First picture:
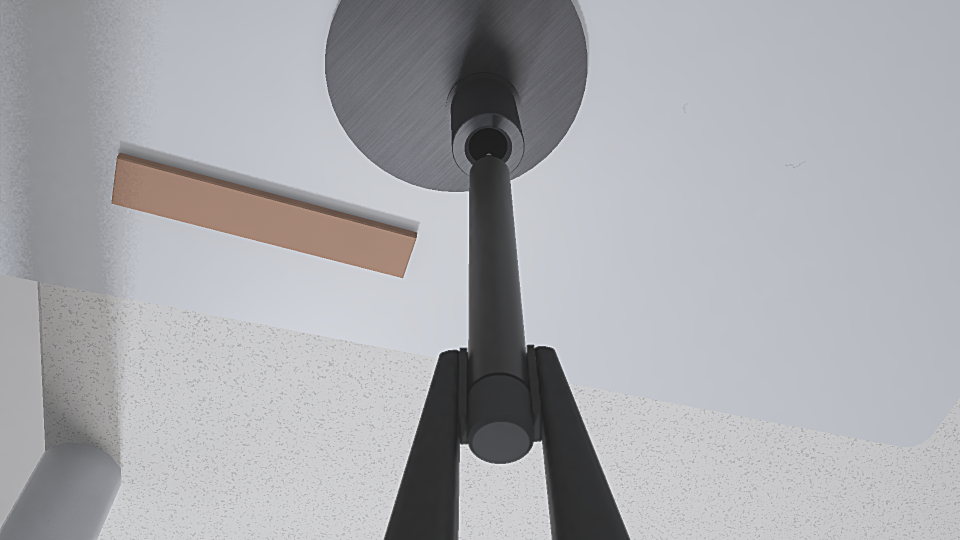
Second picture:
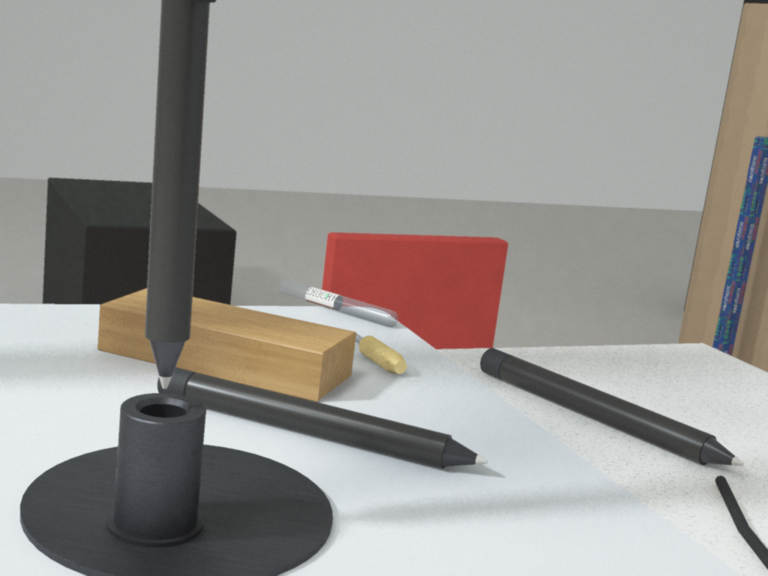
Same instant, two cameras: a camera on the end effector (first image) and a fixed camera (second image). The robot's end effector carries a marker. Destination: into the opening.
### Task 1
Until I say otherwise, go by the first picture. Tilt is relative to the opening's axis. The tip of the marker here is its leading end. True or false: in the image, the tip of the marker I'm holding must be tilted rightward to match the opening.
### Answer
False
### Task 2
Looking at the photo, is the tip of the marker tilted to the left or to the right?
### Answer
To the right.
